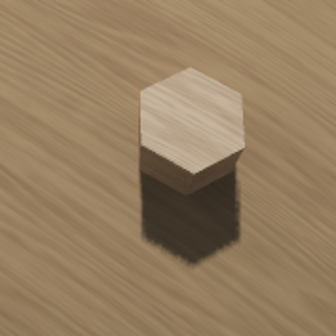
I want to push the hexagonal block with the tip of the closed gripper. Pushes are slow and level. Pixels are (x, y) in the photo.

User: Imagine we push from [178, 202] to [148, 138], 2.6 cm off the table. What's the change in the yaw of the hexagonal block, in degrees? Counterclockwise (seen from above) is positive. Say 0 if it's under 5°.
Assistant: -32
